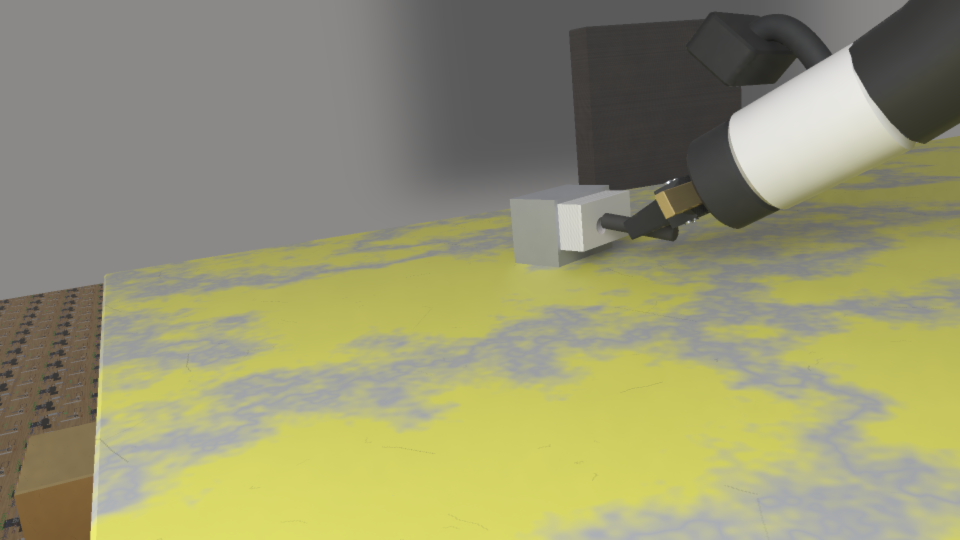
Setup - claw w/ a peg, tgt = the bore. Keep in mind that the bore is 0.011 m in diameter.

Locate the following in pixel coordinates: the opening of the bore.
x=601, y=225

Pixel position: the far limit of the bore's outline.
x=606, y=225

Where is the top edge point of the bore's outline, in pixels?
x=601, y=217

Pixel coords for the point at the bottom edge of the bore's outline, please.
x=600, y=234

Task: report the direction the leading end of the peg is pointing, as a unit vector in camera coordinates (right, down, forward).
[-0.78, -0.20, 0.60]

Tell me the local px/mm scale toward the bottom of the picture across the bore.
1.6

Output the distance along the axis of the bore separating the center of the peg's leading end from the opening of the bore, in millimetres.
2

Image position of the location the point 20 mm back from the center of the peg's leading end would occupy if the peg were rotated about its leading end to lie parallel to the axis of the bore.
x=631, y=221

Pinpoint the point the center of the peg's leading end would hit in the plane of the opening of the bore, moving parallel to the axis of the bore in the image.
x=601, y=220

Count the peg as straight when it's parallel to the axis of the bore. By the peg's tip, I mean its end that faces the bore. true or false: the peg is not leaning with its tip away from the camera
true

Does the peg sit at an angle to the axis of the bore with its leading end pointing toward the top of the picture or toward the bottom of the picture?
Up

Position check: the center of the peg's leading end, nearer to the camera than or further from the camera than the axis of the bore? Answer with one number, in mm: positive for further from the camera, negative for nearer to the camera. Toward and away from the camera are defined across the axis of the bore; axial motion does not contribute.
0
